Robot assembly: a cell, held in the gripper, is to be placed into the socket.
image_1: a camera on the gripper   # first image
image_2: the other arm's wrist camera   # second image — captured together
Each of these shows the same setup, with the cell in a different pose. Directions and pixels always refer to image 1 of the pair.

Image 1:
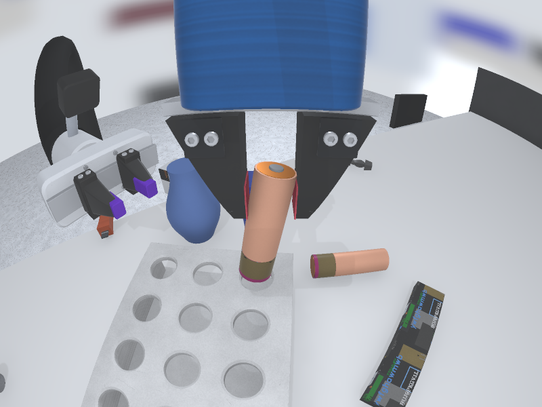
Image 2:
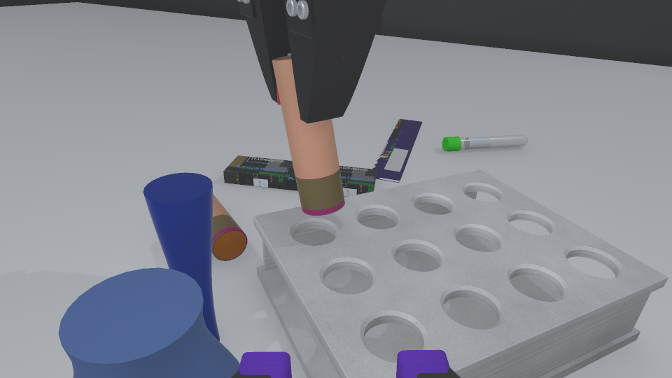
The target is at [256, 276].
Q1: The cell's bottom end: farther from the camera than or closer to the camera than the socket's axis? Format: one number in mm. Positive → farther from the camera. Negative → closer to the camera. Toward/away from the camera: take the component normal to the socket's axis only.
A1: -4.5
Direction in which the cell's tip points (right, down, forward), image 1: [-0.18, 0.84, 0.51]

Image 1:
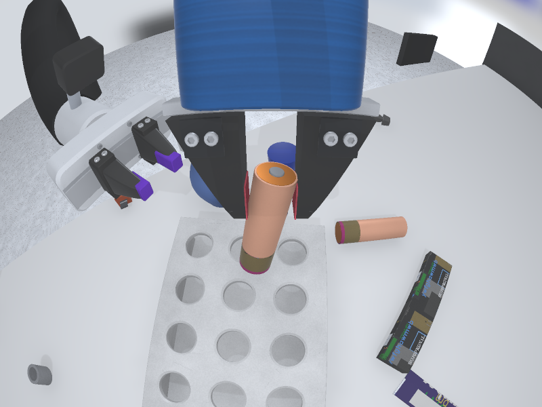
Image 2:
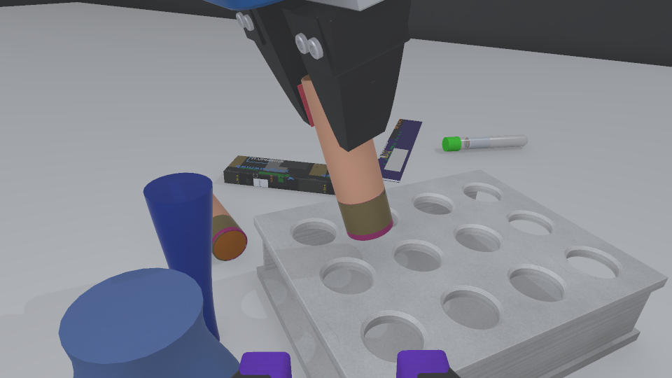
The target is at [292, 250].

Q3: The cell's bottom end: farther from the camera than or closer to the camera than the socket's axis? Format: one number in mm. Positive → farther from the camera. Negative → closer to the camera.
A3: -14.9
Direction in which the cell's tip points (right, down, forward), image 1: [-0.19, 0.75, 0.64]
